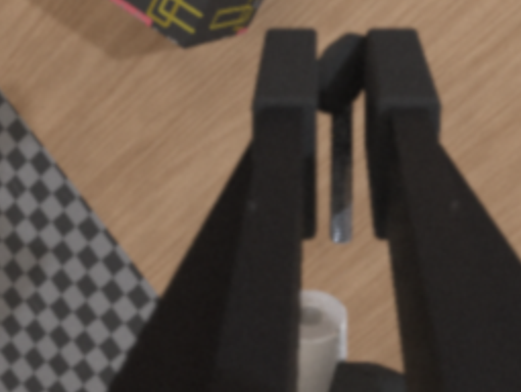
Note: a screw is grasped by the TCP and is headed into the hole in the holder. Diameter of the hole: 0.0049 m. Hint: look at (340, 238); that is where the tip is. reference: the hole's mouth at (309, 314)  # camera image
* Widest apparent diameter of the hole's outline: 28 px
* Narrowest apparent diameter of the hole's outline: 20 px
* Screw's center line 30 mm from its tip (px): (342, 73)
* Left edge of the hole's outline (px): (295, 314)
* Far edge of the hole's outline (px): (309, 304)
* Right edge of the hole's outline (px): (323, 314)
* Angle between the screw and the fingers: 90.0°
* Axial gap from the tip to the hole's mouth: 14 mm
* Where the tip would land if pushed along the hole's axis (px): (340, 308)
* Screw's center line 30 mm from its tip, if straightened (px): (342, 75)
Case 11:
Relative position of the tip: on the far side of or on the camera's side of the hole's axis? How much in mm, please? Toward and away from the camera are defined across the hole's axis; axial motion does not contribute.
Far side, 1 mm
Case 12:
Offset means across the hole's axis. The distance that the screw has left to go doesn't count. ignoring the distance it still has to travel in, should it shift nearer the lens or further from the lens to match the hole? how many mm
nearer the lens, 1 mm
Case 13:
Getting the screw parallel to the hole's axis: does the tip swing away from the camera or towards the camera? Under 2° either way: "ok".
ok
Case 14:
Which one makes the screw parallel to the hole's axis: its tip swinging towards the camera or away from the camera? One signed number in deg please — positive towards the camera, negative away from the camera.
-1.3
